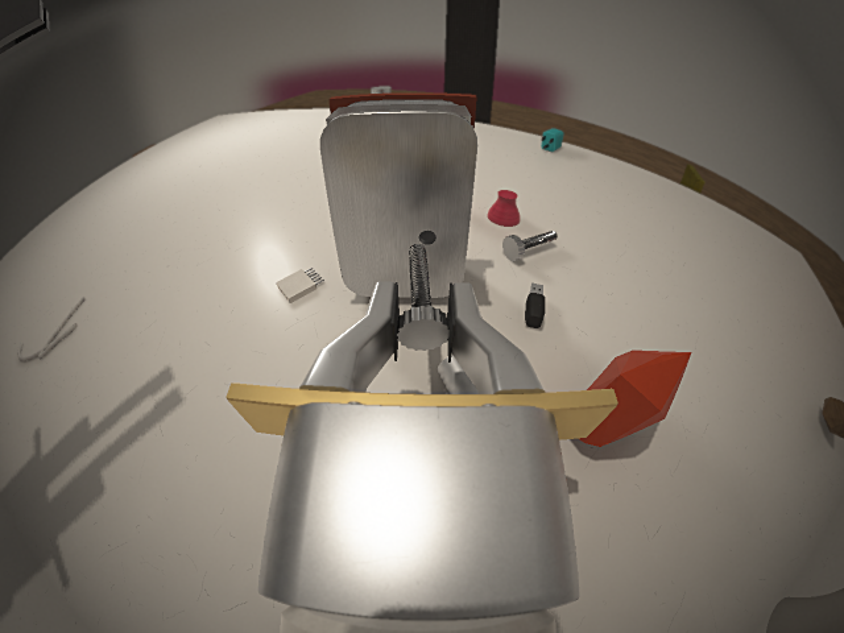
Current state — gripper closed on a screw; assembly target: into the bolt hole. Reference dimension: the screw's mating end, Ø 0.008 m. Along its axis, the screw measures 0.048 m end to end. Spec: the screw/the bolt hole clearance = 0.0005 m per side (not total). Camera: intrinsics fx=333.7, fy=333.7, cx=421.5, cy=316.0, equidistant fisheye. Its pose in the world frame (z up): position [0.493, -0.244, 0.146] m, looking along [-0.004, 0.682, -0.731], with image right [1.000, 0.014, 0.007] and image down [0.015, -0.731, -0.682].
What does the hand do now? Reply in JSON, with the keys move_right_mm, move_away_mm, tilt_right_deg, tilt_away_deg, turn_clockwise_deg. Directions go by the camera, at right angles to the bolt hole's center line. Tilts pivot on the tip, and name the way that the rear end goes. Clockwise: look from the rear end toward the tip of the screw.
{"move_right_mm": 4.8, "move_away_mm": 8.1, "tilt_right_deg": -4, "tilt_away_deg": -3, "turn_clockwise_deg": 0}
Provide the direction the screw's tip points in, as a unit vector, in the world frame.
[-0.07, 1.00, 0.06]
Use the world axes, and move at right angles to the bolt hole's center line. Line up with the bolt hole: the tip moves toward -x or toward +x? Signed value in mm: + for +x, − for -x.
5
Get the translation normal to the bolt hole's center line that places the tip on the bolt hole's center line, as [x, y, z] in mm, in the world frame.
[4.7, 0.0, -8.1]
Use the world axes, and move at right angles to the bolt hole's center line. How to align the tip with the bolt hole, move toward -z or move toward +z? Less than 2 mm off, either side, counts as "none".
-z
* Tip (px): [417, 250]
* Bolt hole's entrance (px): [427, 237]
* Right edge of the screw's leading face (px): [425, 249]
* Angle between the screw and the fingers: 5.2 degrees
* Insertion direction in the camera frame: [0.01, -0.73, 0.68]
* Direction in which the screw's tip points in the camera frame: [-0.05, -0.77, 0.64]
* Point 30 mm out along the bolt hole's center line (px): [427, 274]
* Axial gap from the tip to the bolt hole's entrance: 23 mm
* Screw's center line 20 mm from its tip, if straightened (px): [416, 278]
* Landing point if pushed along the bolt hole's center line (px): [418, 224]
